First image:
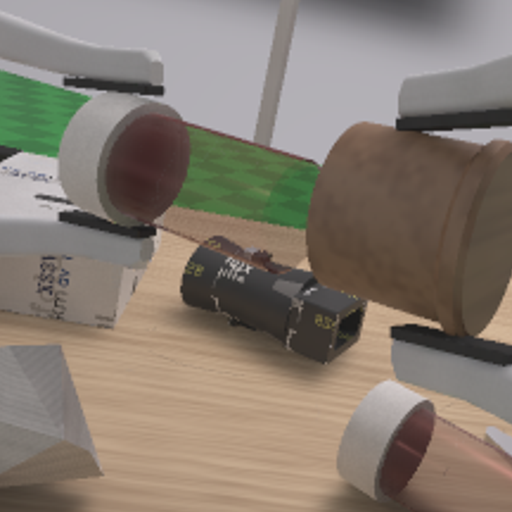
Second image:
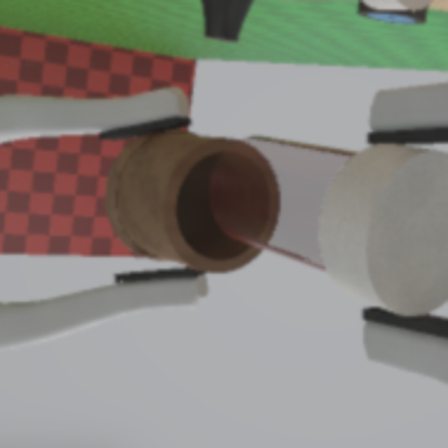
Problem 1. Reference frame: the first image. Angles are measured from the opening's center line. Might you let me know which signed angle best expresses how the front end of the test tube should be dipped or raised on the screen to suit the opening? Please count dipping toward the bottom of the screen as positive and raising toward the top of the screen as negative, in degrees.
-3.2°
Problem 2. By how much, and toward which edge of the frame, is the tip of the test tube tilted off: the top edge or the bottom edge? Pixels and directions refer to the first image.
3.2° toward the bottom edge
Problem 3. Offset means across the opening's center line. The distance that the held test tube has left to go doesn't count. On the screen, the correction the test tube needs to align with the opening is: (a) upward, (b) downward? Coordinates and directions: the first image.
(a) upward
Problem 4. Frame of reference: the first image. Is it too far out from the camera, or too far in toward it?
Too far out from the camera, 1.1 mm.
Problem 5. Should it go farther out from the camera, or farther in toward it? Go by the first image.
Farther in toward the camera, 1.1 mm.
